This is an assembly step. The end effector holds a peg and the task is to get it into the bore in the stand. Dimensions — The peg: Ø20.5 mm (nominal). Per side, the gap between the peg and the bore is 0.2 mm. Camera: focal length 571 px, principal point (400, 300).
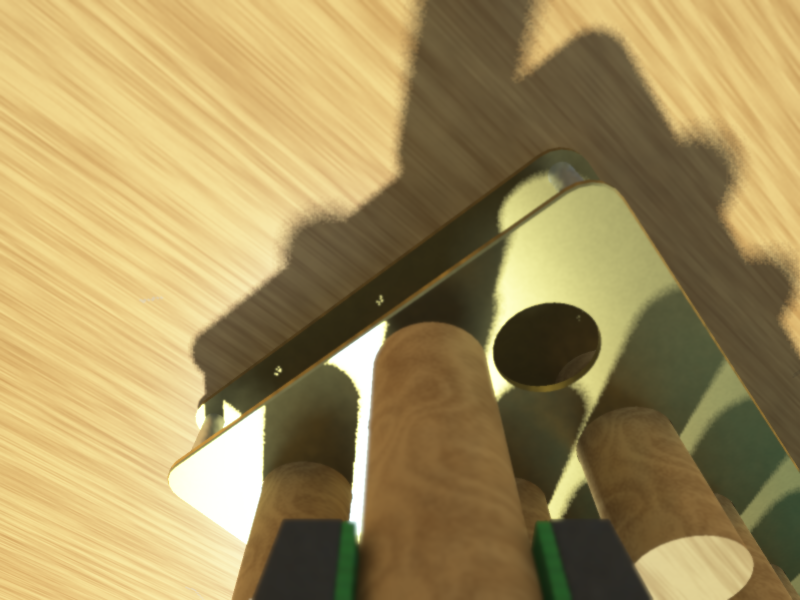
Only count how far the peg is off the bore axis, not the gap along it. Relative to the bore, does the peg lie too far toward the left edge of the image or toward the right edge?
It lies too far toward the left edge.
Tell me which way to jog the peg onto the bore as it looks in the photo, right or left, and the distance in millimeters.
Right, 22 millimeters
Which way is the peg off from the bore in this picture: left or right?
left
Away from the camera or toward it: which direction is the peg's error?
Toward the camera.
